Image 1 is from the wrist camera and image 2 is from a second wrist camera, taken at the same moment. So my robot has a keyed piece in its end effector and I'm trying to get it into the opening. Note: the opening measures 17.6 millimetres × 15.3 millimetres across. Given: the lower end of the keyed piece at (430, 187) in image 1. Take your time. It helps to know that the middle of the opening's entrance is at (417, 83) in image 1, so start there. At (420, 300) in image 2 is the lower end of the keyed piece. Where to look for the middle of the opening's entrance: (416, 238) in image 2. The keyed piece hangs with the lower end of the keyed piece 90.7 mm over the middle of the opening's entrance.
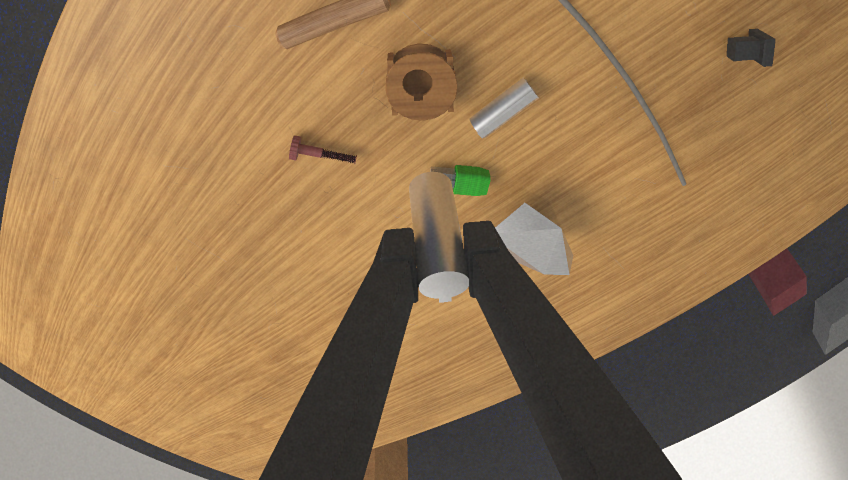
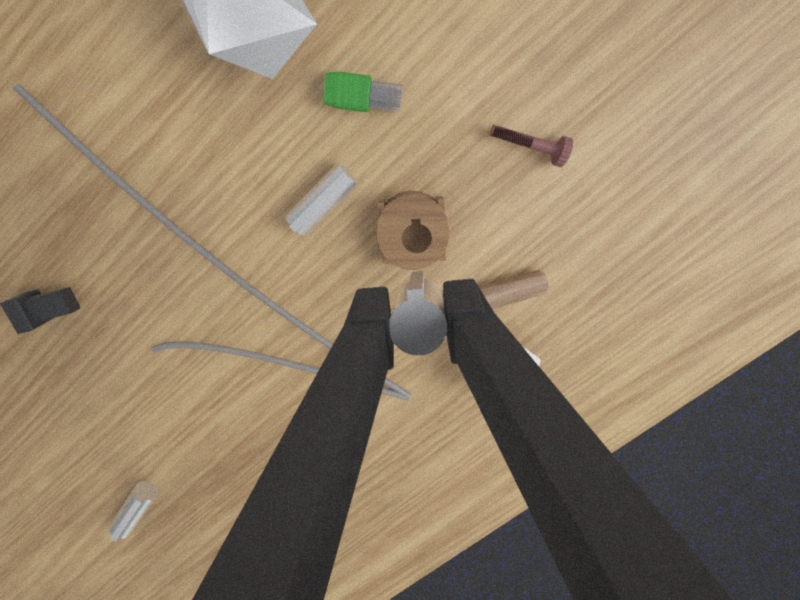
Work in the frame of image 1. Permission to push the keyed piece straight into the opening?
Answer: Not yet. Tilt the keyed piece's rear end 3 deg left and 10 deg closer to the camera, pivoting on its tip. Twist it 2 deg clockwise, as seen from its rear end. Move the keyed piece 2.0 mm left. Then guide it straight in.
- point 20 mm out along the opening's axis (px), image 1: (418, 99)
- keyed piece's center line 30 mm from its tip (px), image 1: (440, 261)
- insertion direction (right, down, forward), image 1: [-0.04, -0.68, 0.73]
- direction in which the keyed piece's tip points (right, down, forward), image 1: [-0.09, -0.79, 0.61]
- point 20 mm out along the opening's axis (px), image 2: (418, 248)
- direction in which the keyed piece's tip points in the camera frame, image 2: [0.06, -0.17, 0.98]
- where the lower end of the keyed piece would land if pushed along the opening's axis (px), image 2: (412, 238)
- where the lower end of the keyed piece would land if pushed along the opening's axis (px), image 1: (421, 83)
